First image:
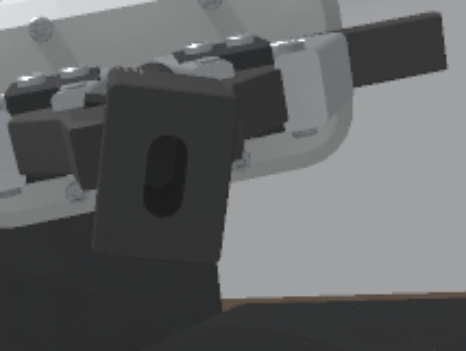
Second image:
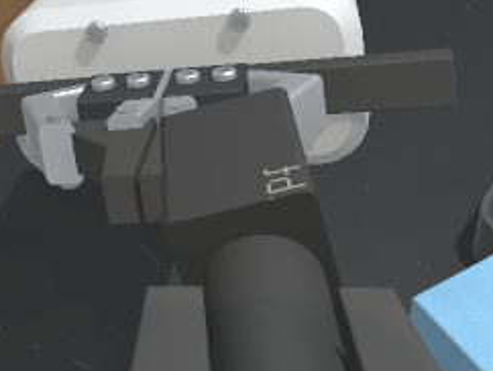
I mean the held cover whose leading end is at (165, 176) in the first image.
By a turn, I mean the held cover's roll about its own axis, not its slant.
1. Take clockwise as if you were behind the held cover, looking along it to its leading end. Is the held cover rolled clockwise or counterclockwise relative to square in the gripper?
Counterclockwise
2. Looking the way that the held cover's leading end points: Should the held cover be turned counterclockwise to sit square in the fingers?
No
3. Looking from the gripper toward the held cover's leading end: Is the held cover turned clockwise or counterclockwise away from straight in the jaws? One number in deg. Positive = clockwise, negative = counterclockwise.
-18
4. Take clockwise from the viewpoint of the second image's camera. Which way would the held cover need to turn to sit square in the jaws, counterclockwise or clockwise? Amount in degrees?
Clockwise, 18°
